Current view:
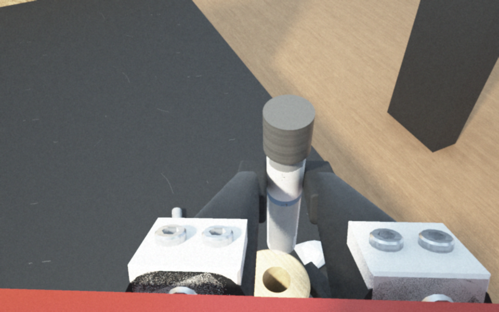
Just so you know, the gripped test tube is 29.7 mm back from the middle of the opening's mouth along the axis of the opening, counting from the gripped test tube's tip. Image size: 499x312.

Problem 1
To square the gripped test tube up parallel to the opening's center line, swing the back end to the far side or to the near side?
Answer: far side
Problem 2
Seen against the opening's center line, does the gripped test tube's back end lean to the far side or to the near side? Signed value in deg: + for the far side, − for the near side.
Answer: -5
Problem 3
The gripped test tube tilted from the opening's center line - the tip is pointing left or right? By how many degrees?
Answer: right, 2°
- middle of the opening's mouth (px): (276, 279)
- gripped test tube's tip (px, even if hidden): (281, 243)
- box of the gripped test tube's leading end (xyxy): [268, 231, 294, 254]
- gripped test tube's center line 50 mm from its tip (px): (285, 173)
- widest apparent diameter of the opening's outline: 29 px
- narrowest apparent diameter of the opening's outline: 26 px
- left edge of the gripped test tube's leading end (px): (268, 241)
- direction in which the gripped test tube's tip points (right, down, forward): [0.04, 0.66, 0.75]
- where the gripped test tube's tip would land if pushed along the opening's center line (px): (276, 276)
